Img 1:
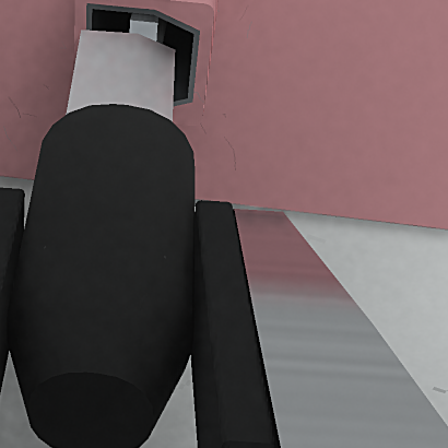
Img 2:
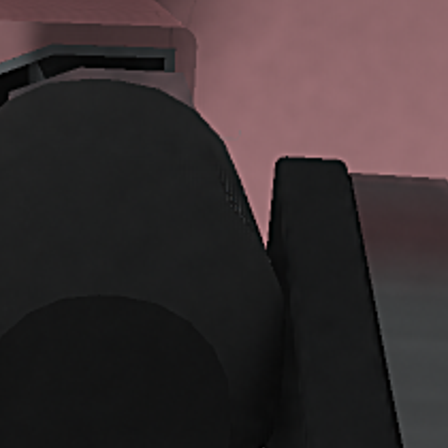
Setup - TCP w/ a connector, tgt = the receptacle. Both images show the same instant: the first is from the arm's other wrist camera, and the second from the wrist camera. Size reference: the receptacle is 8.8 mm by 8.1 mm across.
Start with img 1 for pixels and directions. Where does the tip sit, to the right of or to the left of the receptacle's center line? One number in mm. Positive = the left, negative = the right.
1

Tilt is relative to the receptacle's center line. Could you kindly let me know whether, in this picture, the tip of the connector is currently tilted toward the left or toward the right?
The tip is tilted toward the left.

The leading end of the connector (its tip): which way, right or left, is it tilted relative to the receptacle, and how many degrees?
Left, 4.2°

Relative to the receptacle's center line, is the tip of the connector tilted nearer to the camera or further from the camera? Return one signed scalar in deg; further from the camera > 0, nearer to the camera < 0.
2.3

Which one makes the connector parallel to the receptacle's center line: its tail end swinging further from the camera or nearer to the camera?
further
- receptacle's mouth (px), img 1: (140, 61)
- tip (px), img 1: (126, 75)
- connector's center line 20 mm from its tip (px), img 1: (108, 239)
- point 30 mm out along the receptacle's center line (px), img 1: (77, 333)
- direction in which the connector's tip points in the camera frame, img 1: [0.10, -0.62, 0.78]
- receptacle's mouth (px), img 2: (67, 154)
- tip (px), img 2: (92, 159)
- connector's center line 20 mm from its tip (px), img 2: (97, 279)
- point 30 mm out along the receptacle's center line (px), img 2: (144, 329)
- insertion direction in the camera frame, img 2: [-0.05, -0.17, 0.98]
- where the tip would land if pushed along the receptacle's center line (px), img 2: (88, 151)
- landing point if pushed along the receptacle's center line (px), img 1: (129, 61)

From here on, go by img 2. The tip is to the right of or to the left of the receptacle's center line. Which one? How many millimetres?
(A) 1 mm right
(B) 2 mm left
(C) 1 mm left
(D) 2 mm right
A

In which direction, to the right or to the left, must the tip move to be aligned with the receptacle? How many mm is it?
1 mm left
